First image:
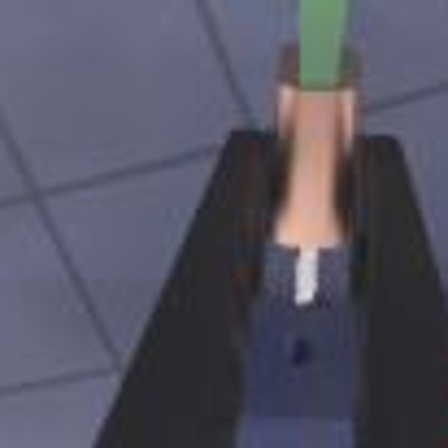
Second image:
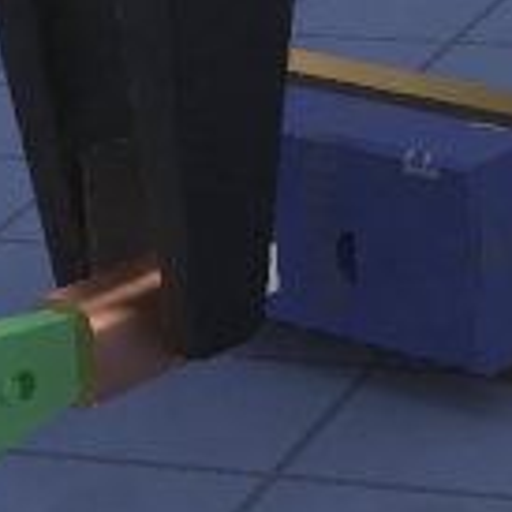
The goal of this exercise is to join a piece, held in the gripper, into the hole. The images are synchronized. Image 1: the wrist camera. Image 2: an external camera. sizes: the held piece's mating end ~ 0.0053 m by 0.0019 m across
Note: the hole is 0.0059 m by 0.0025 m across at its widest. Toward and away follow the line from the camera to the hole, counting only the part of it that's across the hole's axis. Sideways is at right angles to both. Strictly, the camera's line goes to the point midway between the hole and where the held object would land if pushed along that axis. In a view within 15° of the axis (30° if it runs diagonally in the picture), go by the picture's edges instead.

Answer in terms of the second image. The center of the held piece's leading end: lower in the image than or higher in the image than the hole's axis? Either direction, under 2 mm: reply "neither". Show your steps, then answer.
Leading end at x=270, y=264, hole at x=346, y=257
Gap along the axis ≈ 11.3 mm
Pushed straight in, it lands at x=343, y=232
Its miss has a component of 24.3 px up in the image
Scale that way ≈ 9.77 px/mm
Offset = 24.3 / 9.77 = 2.5 mm
Answer: higher
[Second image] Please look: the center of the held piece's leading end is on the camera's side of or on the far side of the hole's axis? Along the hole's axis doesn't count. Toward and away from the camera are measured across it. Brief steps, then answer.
The second image: leading end at x=270, y=264, hole at x=346, y=257
The first image: leading end at x=305, y=290, hole at x=300, y=351
Let g be the gap along the axis, d the offset away from the second image's camera, and s the offset downward in the second image
s ≈ -2.5 mm
In the second image it looks 7.3 mm out along the axis: 0.71 g + 0.7 d = 7.3
In the first image it looks 0.2 mm across the axis (right is positive): 0.89 d - 0.46 s = 0.2
Solving: g = 11.3 mm, d = -1.1 mm
Answer: camera's side
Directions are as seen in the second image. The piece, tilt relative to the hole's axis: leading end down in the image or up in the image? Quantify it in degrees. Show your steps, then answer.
Leading end at x=270, y=264
30 mm back along its center line: x=58, y=356
If it were straight, that would be at x=58, y=356
The difference has a component of 0.0 px down in the image
At about 10.66 px/mm, that's 0.0 / 10.66 = 0.0 mm
Its rear end leans asin(0.0 / 30) = 0° that way
Answer: 0 degrees
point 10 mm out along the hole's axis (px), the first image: x=304, y=285
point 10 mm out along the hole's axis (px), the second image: x=281, y=286
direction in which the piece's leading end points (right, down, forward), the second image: [0.65, -0.19, 0.73]
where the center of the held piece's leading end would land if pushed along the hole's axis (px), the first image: x=300, y=365
